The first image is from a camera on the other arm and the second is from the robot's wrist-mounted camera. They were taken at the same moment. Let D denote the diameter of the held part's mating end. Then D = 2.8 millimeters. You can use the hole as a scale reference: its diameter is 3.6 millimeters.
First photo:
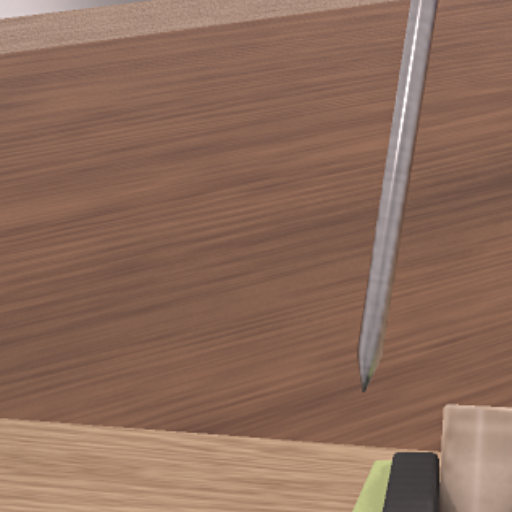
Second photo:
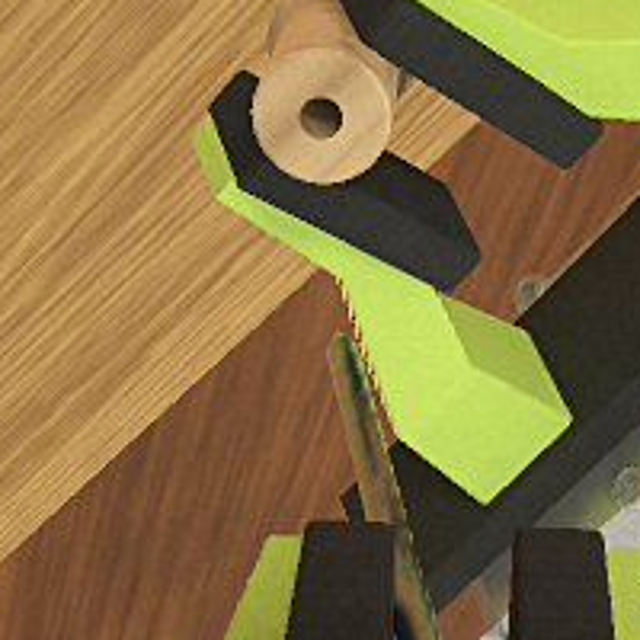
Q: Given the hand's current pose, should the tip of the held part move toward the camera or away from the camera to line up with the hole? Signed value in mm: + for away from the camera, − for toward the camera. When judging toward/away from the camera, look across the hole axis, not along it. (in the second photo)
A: -18.3
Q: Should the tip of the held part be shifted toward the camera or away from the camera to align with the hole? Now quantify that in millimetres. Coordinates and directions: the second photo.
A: Toward, 18.3 mm
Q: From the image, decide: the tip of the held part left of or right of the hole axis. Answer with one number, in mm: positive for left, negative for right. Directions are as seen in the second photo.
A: -5.7
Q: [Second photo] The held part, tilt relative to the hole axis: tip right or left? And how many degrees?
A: Left, 10°
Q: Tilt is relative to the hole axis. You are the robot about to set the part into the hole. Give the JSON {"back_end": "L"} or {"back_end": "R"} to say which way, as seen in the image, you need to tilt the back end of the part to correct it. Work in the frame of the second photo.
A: {"back_end": "L"}
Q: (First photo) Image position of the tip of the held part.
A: [363, 392]
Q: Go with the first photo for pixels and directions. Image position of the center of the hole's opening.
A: [491, 406]
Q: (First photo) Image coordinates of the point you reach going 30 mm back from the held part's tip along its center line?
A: [407, 108]
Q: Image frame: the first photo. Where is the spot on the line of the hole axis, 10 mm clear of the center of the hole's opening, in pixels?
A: [495, 325]
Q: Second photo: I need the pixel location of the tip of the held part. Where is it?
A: [337, 333]
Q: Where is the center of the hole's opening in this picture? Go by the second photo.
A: [321, 118]
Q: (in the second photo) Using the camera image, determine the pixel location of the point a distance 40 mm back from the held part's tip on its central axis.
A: [399, 569]
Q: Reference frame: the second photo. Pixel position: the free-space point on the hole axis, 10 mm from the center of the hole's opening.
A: [309, 154]
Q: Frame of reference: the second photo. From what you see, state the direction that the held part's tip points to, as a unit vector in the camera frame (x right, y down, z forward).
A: [-0.18, -0.42, 0.89]
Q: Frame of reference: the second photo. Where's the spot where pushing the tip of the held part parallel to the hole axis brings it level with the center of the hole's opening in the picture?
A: [338, 329]
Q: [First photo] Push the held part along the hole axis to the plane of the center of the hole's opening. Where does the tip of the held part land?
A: [363, 400]
